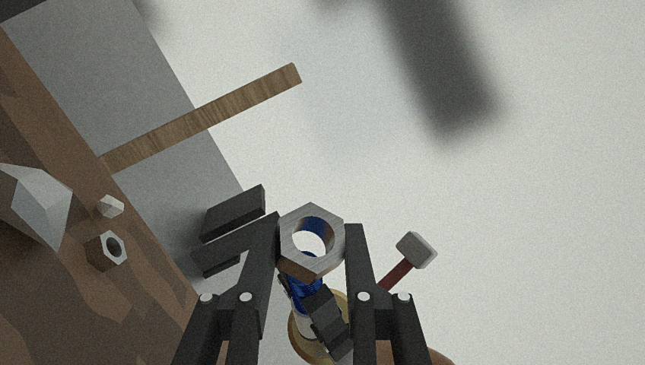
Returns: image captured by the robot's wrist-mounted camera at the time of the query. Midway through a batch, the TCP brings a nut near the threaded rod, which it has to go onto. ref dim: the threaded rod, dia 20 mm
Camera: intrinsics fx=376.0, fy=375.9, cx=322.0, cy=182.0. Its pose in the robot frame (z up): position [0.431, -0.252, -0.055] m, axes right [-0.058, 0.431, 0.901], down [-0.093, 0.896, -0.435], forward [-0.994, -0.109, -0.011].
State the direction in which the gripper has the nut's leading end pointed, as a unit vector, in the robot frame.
[-0.84, 0.27, -0.47]
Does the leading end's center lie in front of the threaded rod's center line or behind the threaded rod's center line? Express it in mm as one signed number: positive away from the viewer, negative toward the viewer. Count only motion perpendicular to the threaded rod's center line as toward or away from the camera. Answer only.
+4.2
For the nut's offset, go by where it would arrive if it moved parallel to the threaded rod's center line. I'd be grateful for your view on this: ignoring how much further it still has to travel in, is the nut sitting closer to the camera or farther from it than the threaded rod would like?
farther
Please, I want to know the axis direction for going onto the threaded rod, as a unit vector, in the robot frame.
[-0.87, 0.43, -0.24]
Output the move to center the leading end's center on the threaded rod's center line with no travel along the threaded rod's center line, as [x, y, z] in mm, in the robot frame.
[2.3, 2.9, -3.3]
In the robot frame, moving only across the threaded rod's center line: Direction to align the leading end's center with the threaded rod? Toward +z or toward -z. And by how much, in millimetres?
3.3 mm -z
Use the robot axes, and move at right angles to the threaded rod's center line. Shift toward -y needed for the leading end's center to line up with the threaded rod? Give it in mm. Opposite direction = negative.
-2.9
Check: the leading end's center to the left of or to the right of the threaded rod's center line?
right
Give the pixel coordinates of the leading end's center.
(305, 249)
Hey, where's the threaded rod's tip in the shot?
(303, 267)
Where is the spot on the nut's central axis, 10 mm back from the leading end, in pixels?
(310, 241)
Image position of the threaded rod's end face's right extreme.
(320, 264)
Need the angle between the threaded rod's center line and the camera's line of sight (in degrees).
22
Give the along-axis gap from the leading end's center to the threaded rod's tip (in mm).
12.1
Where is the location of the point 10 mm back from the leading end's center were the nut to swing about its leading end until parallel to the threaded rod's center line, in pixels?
(304, 241)
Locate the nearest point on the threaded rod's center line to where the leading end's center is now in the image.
(301, 258)
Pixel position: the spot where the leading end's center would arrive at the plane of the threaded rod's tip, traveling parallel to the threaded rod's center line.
(307, 259)
